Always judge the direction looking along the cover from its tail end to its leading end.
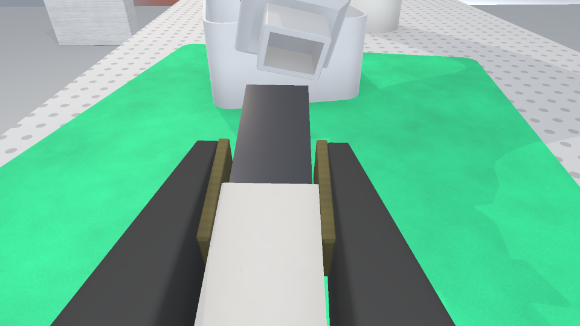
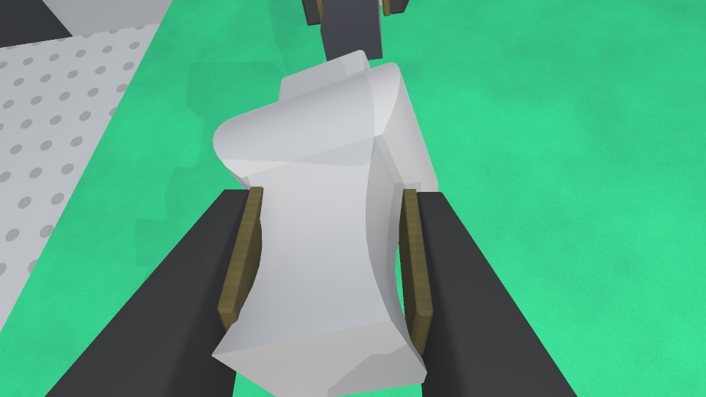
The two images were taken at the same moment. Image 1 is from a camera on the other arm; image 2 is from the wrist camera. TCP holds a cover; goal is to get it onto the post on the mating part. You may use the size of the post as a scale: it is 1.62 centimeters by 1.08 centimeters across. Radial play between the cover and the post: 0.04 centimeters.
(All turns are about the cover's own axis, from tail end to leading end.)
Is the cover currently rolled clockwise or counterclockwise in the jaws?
counterclockwise
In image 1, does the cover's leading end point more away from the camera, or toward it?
toward
